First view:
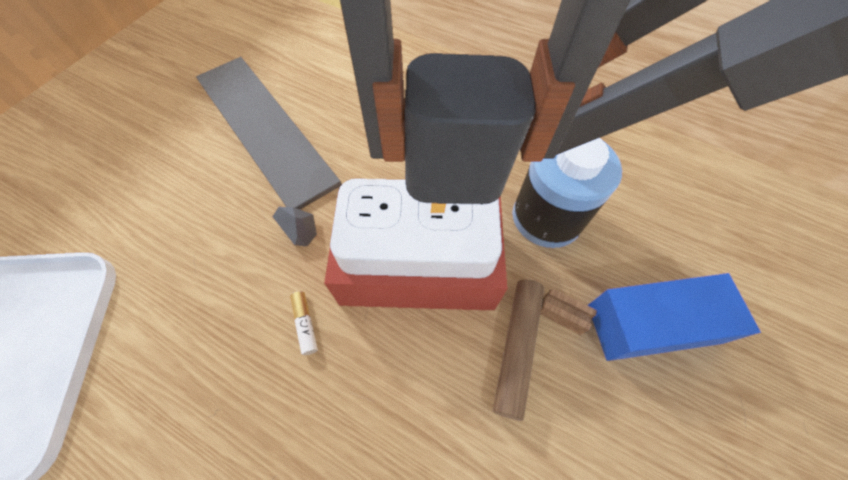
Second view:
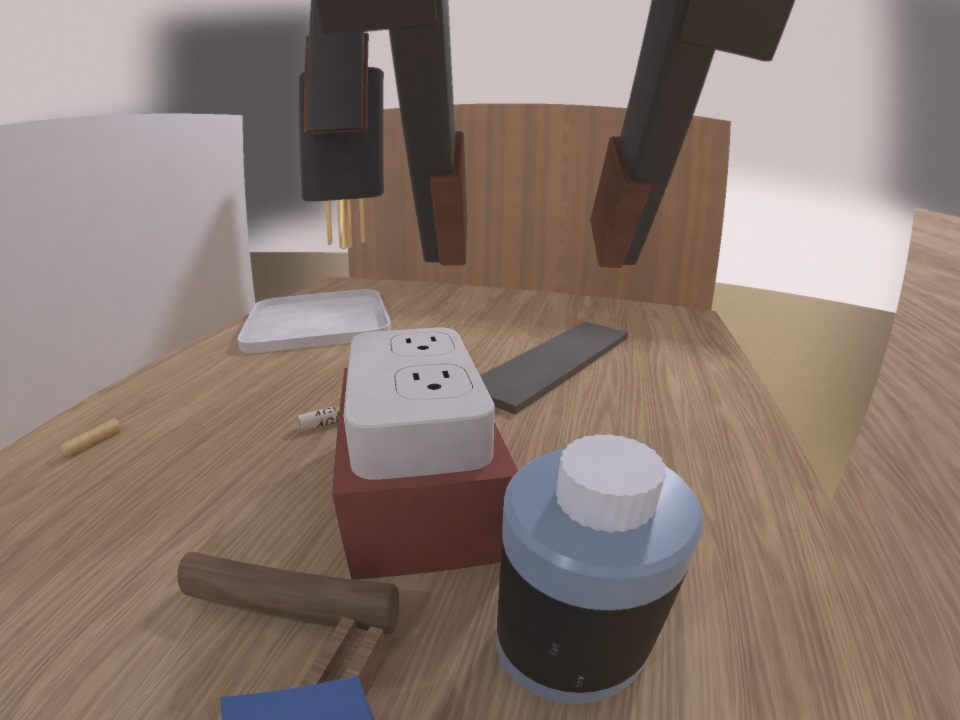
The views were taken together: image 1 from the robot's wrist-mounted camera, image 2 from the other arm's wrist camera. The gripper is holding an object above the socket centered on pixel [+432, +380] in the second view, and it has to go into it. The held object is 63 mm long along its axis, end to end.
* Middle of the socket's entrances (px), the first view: (445, 208)
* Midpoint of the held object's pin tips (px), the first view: (448, 200)
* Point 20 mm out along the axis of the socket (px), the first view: (447, 189)
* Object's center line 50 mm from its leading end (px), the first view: (464, 116)
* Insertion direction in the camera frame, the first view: [0.00, 0.45, 0.89]
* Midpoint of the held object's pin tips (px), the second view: (346, 244)
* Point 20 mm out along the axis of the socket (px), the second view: (431, 334)
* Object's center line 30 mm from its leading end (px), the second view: (342, 164)
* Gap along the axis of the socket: 57.5 mm
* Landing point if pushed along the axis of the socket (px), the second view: (357, 384)
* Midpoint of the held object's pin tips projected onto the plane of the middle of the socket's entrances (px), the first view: (442, 254)
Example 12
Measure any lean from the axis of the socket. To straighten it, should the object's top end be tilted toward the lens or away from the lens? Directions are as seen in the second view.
Away from the lens, 2 degrees.
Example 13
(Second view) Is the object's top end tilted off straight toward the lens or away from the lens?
Toward the lens, 2 degrees.
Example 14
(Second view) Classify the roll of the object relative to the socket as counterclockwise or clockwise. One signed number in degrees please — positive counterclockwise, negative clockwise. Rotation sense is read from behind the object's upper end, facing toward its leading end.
2
